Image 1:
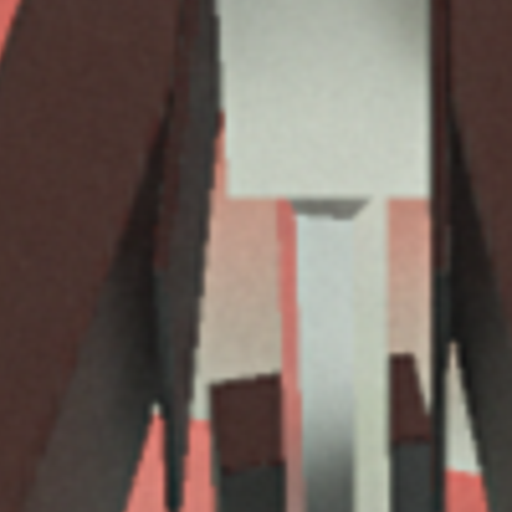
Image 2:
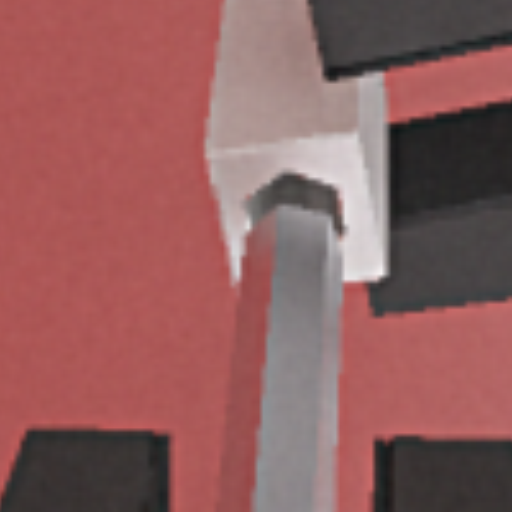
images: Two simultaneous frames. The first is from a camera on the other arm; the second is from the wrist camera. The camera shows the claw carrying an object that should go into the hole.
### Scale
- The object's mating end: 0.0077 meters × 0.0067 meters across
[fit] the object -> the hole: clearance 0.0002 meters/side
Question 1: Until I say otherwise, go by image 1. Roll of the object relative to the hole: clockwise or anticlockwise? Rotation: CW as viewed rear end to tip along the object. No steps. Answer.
anticlockwise
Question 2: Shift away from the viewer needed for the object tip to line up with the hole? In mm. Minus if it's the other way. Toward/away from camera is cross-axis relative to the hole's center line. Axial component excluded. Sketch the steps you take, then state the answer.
Image 1: tip at (331,180), hole at (330,134)
Image 2: tip at (293,246), hole at (295,218)
Let g be the gap along the axis, d the offset away from image 1's camera, and s the offset to the right in image 1
s ≈ 0.0 mm
In image 1 it looks 3.1 mm out along the axis: 0.7 g - 0.72 d = 3.1
In image 2 it looks 0.0 mm across the axis (right is positive): -0.98 d + 0.2 s = 0.0
Solving: g = 4.4 mm, d = 0.0 mm
So: 0.0
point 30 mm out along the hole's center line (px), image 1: (336,425)
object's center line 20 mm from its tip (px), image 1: (334,374)
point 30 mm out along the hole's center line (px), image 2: (281,435)
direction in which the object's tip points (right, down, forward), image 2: [0.01, -0.48, 0.88]
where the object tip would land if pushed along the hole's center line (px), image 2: (295,218)
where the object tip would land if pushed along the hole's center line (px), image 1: (330,134)
